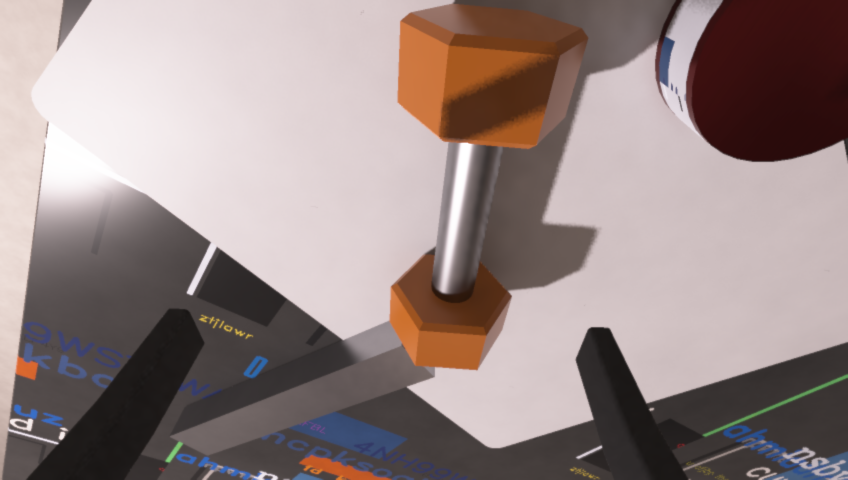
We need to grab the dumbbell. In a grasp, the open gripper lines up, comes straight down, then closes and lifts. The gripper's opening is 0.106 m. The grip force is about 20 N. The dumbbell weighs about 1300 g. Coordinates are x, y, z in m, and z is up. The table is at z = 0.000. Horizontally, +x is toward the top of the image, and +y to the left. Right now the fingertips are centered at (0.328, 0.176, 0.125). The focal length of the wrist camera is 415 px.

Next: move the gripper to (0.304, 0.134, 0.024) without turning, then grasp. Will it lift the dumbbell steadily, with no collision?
Yes.
